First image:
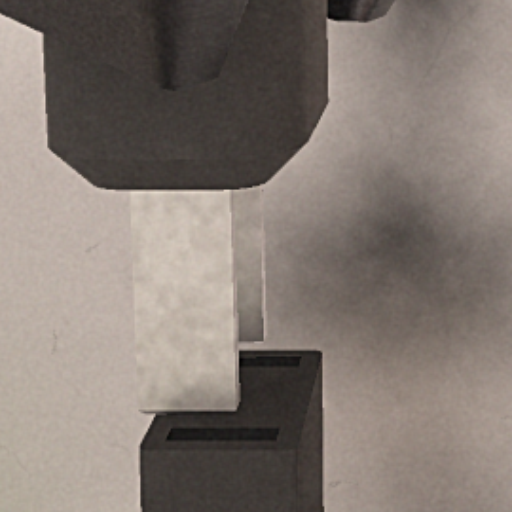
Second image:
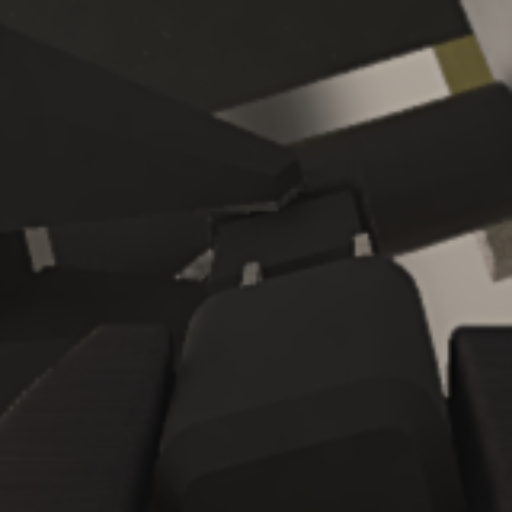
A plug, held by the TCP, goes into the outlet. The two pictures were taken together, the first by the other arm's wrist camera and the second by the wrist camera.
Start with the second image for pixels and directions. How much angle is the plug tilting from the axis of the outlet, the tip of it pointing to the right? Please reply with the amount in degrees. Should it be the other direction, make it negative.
0

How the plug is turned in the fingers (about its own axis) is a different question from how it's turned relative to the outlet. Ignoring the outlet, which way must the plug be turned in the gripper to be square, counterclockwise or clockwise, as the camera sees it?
It must be turned clockwise in the gripper.

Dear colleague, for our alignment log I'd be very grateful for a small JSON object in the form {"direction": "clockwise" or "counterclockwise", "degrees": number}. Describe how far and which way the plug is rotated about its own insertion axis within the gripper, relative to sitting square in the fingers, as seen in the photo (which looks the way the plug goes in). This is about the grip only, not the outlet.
{"direction": "counterclockwise", "degrees": 15}

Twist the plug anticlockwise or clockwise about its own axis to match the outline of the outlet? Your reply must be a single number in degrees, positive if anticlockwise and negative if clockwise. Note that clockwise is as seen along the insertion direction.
0

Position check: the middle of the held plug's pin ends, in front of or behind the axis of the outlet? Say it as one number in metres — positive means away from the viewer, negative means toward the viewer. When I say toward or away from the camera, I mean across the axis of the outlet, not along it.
-0.003

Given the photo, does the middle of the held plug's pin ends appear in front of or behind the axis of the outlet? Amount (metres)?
In front, 0.003 m
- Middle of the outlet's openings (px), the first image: (238, 395)
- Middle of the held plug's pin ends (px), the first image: (206, 375)
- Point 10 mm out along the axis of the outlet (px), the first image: (235, 251)
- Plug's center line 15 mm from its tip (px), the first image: (200, 163)
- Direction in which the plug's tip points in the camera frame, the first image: [0.00, 0.99, 0.15]
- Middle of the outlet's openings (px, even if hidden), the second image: (291, 305)
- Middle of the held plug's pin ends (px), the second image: (313, 275)
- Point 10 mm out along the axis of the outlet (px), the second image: (289, 350)
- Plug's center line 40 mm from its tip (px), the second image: (310, 497)
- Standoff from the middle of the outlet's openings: 0.000 m
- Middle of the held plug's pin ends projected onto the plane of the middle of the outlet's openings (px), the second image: (313, 274)
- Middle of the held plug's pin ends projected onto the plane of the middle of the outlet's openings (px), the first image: (207, 378)

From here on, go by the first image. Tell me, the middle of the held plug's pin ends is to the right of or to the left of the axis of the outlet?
Left

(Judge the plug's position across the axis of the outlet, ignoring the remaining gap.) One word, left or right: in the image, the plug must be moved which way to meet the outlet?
right

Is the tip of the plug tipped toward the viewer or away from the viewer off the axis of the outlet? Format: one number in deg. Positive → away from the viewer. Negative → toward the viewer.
0
